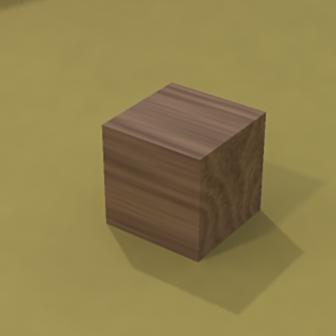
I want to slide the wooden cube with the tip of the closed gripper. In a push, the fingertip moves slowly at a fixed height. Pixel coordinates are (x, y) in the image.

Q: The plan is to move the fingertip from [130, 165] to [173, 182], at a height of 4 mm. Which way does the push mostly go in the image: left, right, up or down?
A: right

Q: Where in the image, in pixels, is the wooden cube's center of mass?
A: [184, 168]

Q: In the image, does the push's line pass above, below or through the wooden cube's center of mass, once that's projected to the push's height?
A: Above it

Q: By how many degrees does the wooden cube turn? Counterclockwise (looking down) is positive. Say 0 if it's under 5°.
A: -29
